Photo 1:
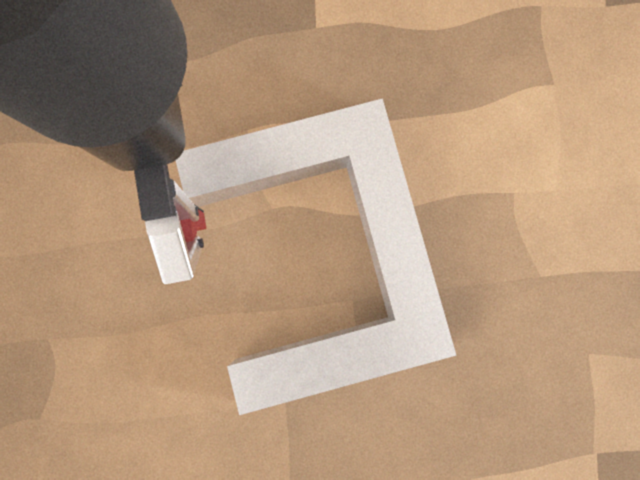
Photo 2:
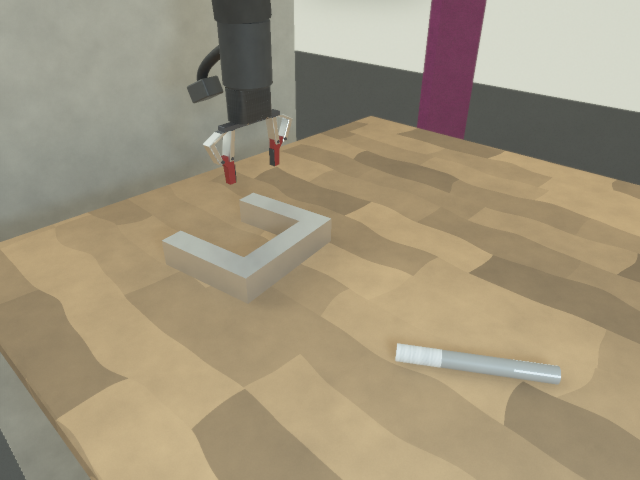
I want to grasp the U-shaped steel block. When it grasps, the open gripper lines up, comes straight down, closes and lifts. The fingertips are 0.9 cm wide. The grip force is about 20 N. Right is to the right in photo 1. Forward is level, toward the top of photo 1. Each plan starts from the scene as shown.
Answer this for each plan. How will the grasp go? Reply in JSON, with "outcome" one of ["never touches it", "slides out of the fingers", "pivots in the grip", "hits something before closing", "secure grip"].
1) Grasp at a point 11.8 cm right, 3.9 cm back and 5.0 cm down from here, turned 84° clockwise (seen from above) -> {"outcome": "slides out of the fingers"}
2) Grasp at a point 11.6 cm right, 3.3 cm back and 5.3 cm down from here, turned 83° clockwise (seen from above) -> {"outcome": "slides out of the fingers"}
